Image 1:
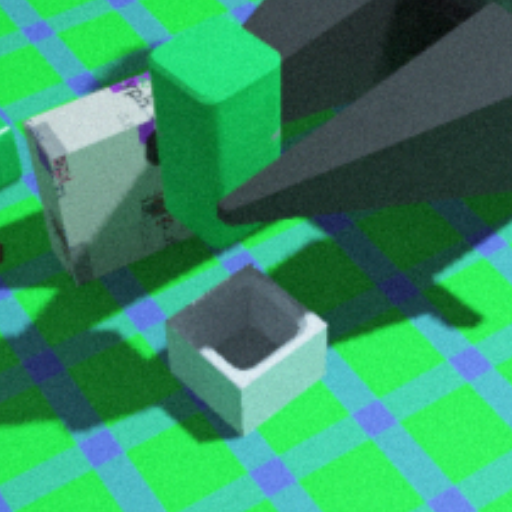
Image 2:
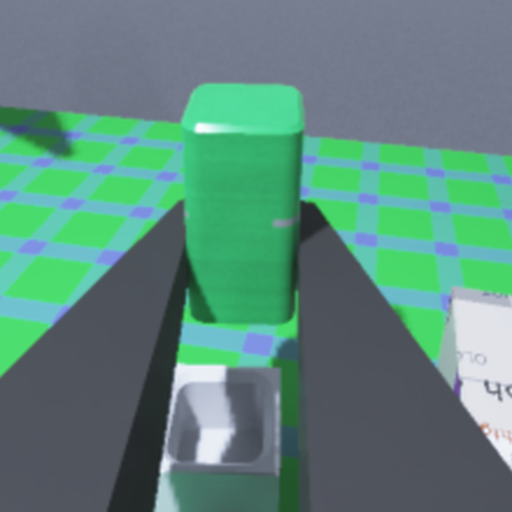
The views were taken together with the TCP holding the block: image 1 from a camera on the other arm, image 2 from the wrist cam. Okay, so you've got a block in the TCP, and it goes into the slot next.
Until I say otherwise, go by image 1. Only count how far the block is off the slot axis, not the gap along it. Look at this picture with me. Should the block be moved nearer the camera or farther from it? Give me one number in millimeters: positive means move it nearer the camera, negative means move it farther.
+5 mm

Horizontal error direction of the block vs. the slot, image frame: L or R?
L

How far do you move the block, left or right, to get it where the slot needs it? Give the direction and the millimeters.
4 mm right
